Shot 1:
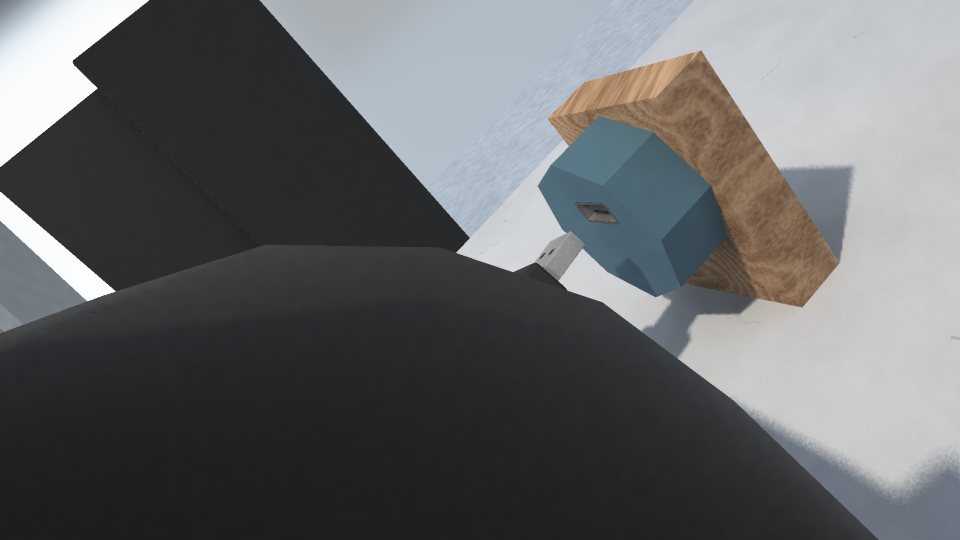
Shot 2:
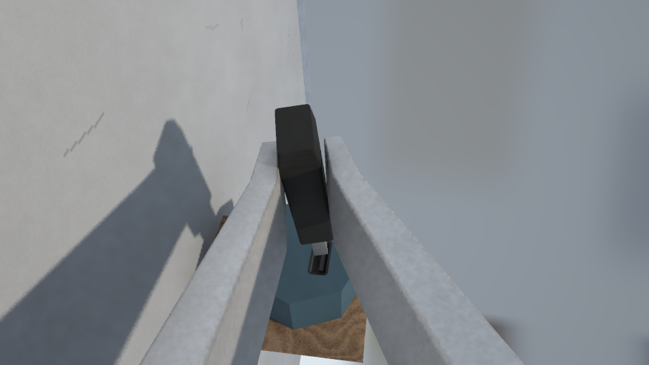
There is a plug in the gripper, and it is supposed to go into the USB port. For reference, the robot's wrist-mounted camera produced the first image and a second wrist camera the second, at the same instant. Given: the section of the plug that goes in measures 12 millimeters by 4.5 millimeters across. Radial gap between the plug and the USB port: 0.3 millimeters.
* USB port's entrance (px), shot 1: (596, 213)
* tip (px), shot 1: (567, 242)
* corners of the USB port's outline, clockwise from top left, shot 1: (576, 204), (604, 205), (617, 222), (588, 219)
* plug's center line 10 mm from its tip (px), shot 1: (543, 274)
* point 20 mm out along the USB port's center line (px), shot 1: (538, 273)
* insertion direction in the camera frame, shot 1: [0.68, -0.70, 0.19]
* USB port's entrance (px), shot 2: (320, 256)
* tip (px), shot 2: (319, 238)
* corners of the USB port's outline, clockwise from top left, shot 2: (315, 241), (330, 242), (325, 273), (309, 272)
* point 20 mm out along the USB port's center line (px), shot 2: (317, 219)
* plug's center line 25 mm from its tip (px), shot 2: (309, 195)
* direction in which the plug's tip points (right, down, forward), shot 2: [0.10, 0.58, 0.81]
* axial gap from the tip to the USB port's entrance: 9.7 mm
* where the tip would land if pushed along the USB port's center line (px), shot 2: (320, 256)
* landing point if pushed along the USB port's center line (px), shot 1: (595, 213)
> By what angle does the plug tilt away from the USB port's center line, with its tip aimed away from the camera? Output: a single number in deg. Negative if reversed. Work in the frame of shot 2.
+8
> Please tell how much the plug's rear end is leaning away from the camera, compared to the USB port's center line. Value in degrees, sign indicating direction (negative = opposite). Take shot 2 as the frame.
-8
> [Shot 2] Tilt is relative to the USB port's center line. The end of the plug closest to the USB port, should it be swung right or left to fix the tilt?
It should be swung left.
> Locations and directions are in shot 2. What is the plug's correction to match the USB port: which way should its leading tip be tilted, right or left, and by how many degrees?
Left, 5 degrees
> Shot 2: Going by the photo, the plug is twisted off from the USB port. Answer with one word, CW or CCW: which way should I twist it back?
CW
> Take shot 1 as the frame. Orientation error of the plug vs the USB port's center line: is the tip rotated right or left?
left
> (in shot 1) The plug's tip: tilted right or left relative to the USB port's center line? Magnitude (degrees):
6 degrees left
